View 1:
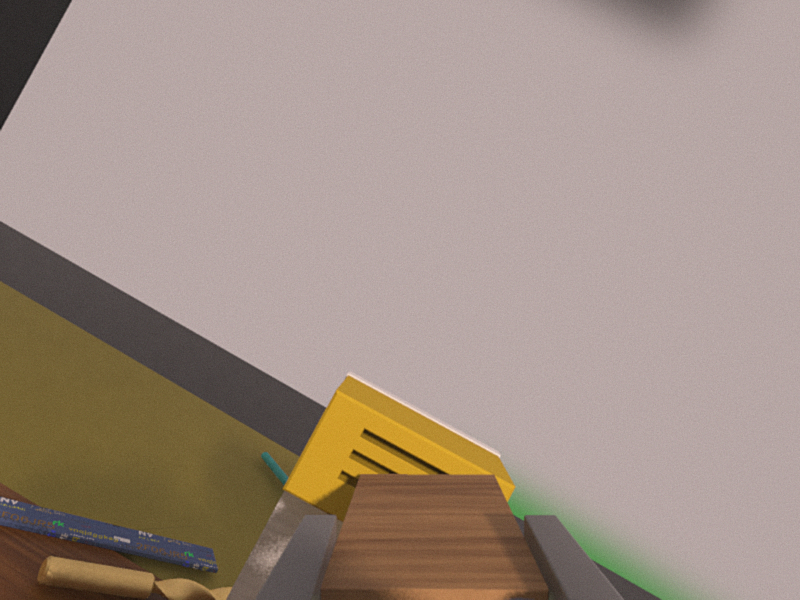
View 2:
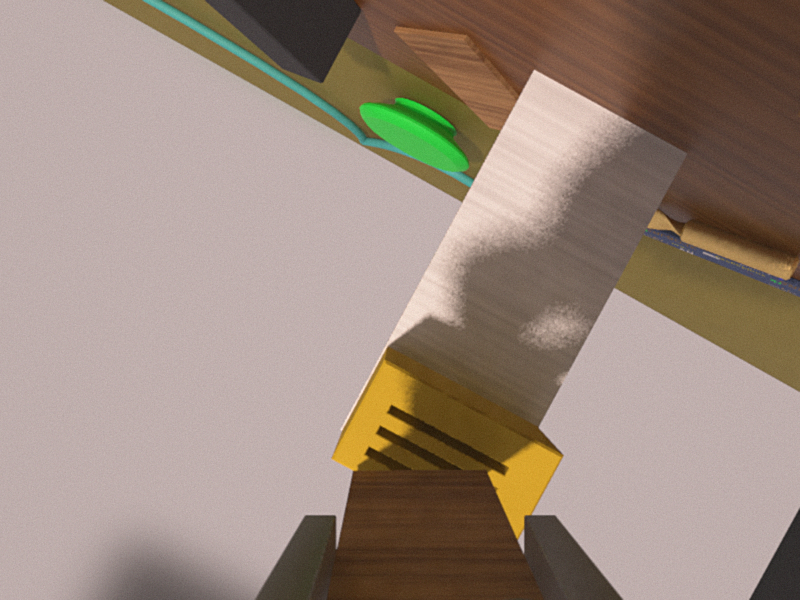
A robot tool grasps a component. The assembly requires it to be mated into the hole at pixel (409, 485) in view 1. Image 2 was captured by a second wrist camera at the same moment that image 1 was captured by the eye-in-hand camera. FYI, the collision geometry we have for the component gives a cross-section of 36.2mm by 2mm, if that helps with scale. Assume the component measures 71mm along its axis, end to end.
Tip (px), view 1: (427, 477)
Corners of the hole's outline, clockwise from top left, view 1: (353, 449), (471, 513), (466, 522), (348, 457)
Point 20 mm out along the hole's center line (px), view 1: (409, 510)
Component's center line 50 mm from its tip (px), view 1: (431, 546)
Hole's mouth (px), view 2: (437, 461)
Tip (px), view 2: (419, 473)
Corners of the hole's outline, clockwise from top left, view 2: (380, 425), (498, 488), (493, 496), (375, 433)
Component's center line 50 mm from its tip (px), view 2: (430, 560)
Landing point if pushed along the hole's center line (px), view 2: (419, 471)
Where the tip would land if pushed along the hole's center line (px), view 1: (427, 475)
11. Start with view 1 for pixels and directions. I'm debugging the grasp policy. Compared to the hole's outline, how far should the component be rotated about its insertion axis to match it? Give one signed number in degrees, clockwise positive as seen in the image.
28.3°
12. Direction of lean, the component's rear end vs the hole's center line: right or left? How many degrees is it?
Left, 0.5 degrees
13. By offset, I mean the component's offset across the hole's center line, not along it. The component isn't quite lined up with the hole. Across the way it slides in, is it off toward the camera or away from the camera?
toward
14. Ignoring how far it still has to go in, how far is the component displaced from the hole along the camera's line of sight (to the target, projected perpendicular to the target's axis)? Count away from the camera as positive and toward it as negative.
-2.6 mm
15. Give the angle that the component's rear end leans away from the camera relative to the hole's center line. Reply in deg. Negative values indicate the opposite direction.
-1.2
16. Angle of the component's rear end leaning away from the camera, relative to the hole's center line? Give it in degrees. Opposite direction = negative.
-1.2
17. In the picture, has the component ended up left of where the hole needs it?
No
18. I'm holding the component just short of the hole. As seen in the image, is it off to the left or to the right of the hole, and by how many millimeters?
To the right, 4.9 mm
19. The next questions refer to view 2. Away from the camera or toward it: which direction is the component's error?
Away from the camera.
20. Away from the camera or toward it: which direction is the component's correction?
Toward the camera.
